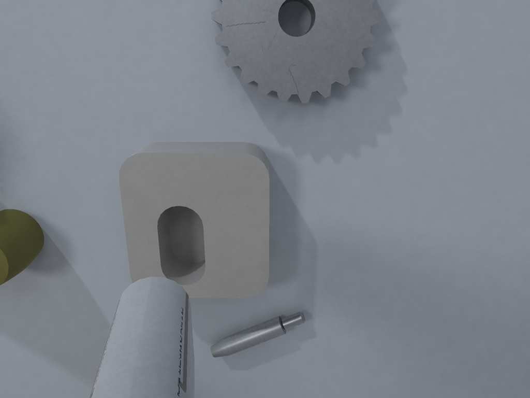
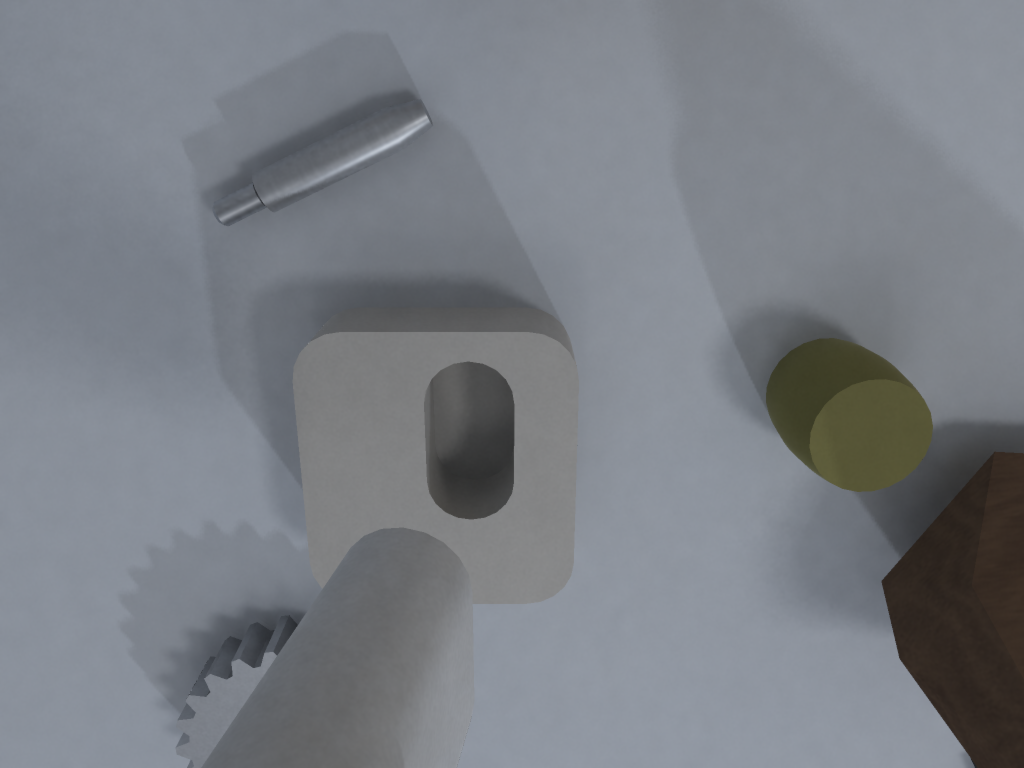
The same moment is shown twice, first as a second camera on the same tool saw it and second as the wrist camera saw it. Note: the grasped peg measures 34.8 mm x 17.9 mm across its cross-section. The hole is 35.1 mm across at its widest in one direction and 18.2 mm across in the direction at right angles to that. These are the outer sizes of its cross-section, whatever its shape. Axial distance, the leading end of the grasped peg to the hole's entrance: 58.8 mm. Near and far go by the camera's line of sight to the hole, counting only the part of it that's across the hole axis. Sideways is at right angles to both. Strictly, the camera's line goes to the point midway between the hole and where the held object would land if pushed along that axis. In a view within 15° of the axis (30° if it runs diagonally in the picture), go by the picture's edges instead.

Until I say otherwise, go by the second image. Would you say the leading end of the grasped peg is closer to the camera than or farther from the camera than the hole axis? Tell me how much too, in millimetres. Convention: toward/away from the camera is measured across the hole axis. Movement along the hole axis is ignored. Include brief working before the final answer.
The second image: tip at (411,636), hole at (469,443)
The first image: tip at (158,332), hole at (181,246)
Let g be the gap along the axis, d the offset away from the second image's camera, and s the offset to the right in the second image
s ≈ -4.5 mm
In the second image it looks 27.1 mm out along the axis: 0.4 g + 0.92 d + 0.03 s = 27.1
In the first image it looks 23.0 mm out along the axis: 0.47 g - 0.85 d + 0.23 s = 23.0
Solving: g = 58.6 mm, d = 4.1 mm
=> Farther, 4.1 mm

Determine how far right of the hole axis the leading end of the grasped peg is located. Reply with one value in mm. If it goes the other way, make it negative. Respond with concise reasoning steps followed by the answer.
Tip at (411,636), hole at (469,443)
Gap along the axis ≈ 58.8 mm
Pushed straight in, it lands at (445,457)
Its miss has a component of 22.1 px left
Scale that way ≈ 4.87 px/mm
Offset = 22.1 / 4.87 = 4.5 mm
=> -4.5

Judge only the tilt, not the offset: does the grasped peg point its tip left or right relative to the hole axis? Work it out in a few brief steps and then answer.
Tip at (411,636)
20 mm back along its center line: (362,744)
If it were straight, that would be at (390,746)
The difference has a component of 28.0 px left
At about 8.86 px/mm, that's 28.0 / 8.86 = 3.2 mm
Its back end leans asin(3.2 / 20) = 9° that way, so its tip points right
=> Right

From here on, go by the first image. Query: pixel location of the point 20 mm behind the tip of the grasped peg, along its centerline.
(150,389)

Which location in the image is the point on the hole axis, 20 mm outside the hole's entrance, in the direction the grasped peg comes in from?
(171,271)

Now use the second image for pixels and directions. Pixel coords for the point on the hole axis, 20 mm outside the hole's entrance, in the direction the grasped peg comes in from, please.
(464,487)

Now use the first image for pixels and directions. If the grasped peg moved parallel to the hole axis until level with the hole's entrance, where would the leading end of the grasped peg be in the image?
(194,239)
